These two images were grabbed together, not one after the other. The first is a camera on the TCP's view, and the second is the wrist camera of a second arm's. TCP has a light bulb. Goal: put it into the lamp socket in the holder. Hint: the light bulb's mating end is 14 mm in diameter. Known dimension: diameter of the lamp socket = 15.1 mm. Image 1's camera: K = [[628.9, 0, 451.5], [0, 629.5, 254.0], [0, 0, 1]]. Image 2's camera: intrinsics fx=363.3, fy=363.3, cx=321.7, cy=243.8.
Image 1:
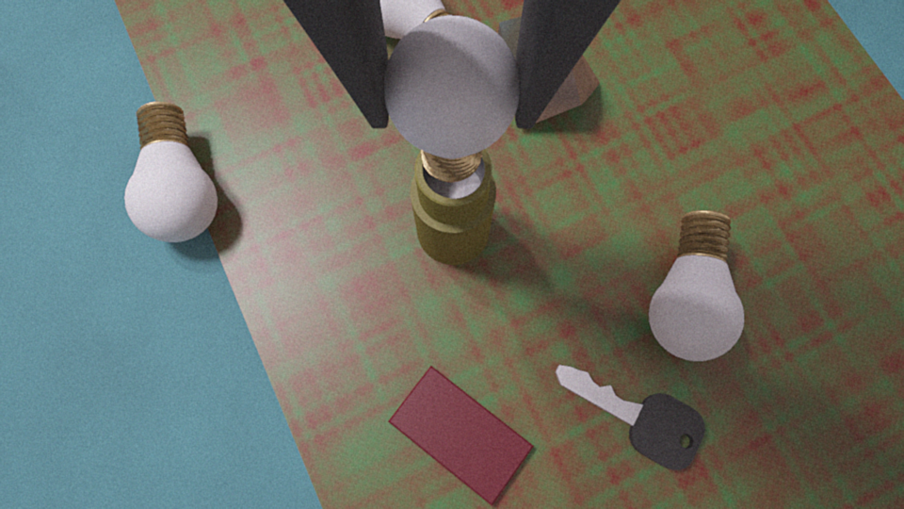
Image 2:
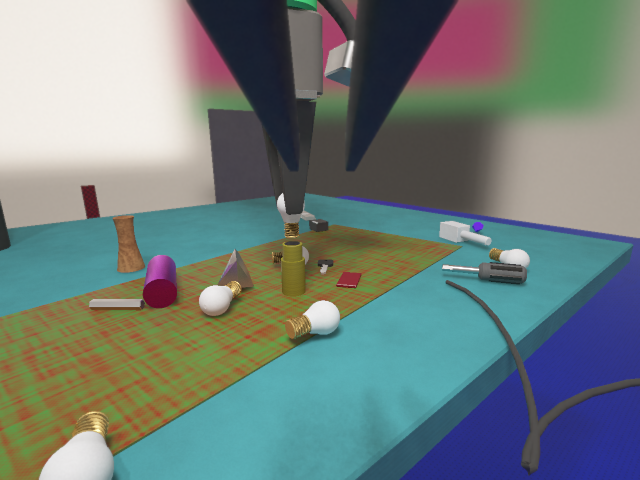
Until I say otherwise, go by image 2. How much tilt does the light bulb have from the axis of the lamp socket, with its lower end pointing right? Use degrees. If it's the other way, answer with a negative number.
0
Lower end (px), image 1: (451, 155)
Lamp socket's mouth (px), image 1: (453, 168)
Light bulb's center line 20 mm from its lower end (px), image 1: (451, 113)
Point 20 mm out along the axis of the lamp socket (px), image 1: (453, 131)
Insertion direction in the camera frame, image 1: [0.00, 0.27, 0.96]
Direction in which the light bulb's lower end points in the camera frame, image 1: [0.00, 0.26, 0.96]
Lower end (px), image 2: (291, 236)
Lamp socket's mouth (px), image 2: (292, 243)
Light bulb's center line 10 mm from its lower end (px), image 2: (291, 225)
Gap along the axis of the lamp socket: 7 mm
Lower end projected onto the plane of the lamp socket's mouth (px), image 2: (292, 243)
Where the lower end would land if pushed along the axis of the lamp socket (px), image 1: (451, 167)
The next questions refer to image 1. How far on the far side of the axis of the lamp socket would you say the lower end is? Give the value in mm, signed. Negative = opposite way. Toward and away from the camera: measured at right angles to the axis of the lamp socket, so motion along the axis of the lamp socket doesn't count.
0
